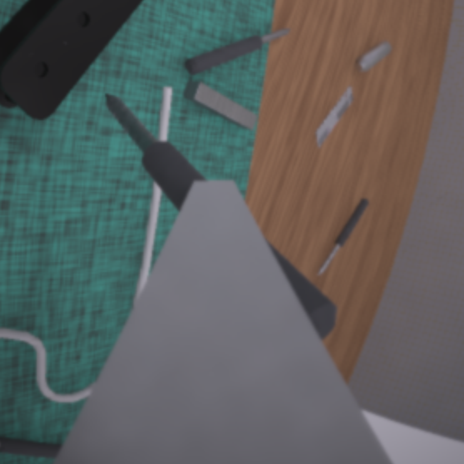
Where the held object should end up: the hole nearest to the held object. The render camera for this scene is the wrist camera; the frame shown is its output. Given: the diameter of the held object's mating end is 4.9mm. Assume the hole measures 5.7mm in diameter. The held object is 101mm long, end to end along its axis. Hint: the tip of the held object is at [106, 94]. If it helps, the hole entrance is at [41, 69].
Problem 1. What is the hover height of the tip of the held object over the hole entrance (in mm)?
30.1 mm
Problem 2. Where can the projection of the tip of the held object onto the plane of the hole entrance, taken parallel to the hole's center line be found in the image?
[57, 83]
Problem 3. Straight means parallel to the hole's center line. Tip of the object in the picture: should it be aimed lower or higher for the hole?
lower
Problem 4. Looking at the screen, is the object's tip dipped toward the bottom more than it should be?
No
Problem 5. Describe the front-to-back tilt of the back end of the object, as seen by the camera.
Leaning toward the camera
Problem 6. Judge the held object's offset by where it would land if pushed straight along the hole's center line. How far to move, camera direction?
7.8 mm toward the camera.
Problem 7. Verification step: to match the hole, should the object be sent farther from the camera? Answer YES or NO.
NO
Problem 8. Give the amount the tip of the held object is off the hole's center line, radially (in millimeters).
8.5 mm
